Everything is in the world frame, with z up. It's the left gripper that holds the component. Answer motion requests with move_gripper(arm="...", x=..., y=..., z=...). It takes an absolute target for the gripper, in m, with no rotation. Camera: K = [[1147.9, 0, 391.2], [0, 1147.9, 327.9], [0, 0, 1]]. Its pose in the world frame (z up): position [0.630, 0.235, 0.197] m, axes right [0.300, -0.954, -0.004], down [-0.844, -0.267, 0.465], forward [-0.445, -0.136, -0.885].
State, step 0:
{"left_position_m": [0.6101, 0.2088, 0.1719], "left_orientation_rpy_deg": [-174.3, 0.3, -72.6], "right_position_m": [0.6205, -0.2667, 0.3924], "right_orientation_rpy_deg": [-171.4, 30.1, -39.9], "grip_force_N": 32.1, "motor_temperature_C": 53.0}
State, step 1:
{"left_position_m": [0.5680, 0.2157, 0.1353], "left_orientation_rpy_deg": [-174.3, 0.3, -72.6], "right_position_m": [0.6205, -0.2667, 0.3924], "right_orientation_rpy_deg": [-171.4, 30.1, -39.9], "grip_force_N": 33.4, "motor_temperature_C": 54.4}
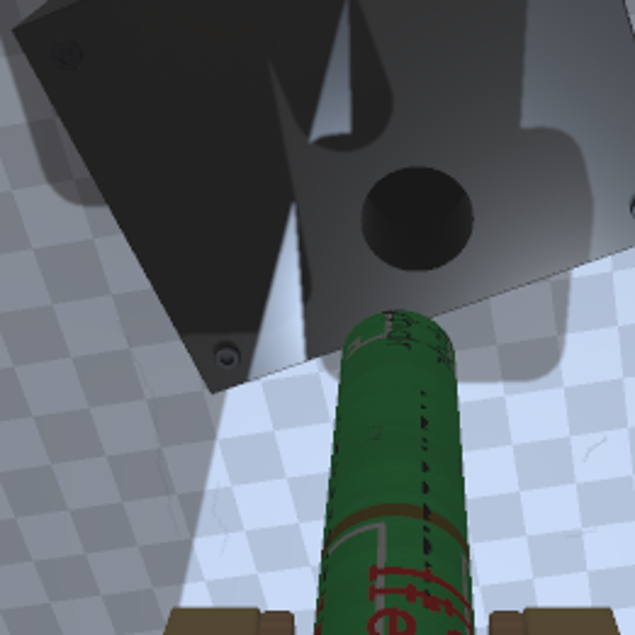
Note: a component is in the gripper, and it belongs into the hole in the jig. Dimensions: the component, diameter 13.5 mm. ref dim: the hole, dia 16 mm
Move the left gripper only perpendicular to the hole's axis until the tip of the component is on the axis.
move_gripper(arm="left", x=0.5731, y=0.2145, z=0.1353)

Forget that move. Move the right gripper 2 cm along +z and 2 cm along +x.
move_gripper(arm="right", x=0.6405, y=-0.2667, z=0.4124)
